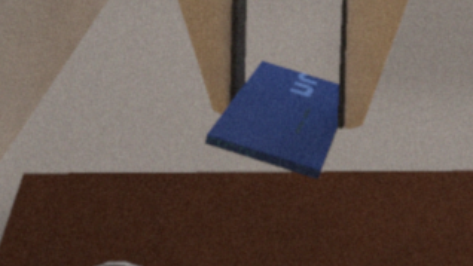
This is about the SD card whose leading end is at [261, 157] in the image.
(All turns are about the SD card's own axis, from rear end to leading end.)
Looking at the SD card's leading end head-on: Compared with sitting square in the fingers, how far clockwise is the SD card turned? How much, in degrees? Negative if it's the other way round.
12

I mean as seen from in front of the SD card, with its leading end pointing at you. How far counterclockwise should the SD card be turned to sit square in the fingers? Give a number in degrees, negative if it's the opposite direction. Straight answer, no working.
12

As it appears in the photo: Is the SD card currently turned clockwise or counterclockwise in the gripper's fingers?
Clockwise

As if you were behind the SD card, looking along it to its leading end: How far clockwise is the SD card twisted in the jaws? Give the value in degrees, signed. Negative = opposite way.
-12
